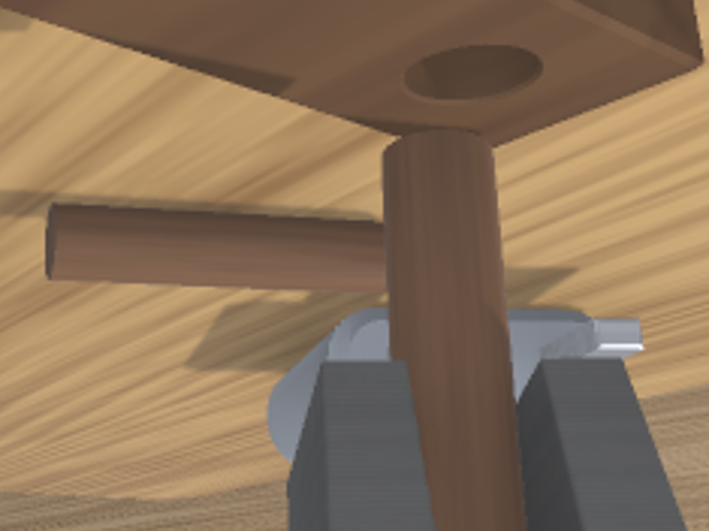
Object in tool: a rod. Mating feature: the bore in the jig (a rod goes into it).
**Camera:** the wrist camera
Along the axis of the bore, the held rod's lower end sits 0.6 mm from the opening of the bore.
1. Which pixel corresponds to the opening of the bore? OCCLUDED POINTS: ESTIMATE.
[470, 76]
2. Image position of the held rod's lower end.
[436, 156]
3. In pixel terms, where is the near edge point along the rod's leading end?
[433, 130]
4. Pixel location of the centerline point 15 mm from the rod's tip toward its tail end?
[449, 345]
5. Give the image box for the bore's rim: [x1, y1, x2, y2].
[403, 46, 538, 103]
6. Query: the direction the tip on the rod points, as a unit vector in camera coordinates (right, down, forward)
[0.03, -0.90, 0.43]
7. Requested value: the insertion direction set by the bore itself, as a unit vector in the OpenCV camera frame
[-0.02, -0.94, 0.34]
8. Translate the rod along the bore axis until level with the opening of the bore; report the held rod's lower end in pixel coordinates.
[436, 148]
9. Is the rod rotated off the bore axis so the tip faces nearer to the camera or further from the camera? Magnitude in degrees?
6° further
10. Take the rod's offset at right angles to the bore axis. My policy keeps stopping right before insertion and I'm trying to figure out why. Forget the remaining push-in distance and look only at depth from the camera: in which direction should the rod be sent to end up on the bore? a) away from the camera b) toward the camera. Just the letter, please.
b
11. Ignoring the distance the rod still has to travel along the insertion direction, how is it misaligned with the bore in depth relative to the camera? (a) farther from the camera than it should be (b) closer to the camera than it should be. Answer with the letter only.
a
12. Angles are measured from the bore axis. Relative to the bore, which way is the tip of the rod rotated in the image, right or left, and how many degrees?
Right, 2 degrees
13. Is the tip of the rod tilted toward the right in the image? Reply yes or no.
yes
